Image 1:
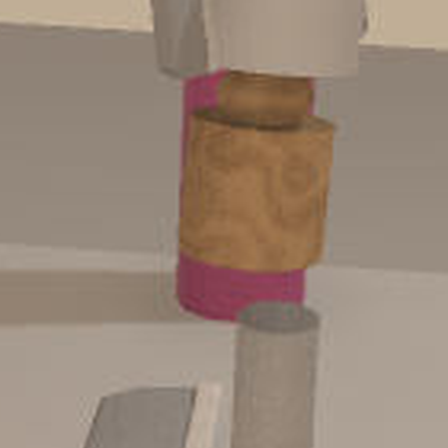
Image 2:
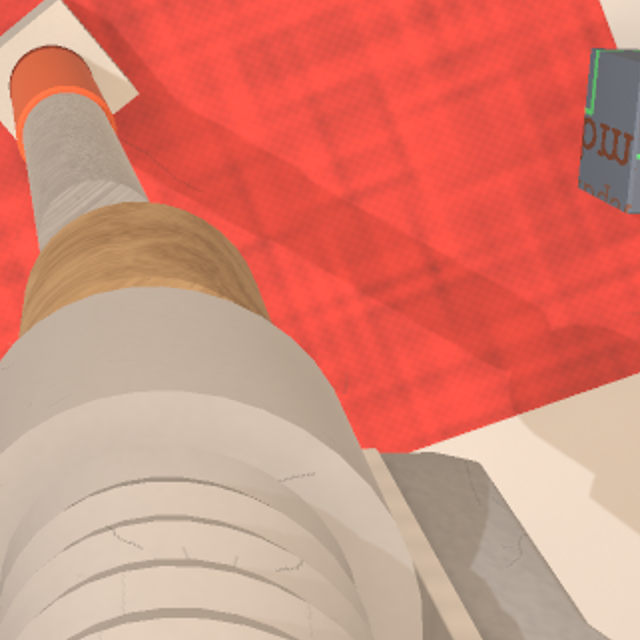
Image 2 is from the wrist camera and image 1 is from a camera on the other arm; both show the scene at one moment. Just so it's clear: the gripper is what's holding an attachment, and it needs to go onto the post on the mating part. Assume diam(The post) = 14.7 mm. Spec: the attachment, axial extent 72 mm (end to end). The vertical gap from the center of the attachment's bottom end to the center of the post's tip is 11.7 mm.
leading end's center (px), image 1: x=249, y=250
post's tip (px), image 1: x=278, y=317
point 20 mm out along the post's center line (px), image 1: x=284, y=206
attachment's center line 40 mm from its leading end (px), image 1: x=272, y=25
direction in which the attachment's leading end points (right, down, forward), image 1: [-0.10, 0.99, 0.00]
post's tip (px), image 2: x=99, y=239
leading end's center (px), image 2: x=140, y=313
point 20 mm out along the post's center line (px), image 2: x=119, y=300
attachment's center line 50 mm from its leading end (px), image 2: x=172, y=591
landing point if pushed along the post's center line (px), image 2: x=127, y=277
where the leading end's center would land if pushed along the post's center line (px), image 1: x=246, y=314
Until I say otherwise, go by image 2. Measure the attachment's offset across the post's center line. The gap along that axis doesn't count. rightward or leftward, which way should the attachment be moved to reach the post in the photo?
leftward
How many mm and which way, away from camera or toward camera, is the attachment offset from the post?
5.4 mm away from the camera.
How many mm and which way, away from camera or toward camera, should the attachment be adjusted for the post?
5.4 mm toward the camera.
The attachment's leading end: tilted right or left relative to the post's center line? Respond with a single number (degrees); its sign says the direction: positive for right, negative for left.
5
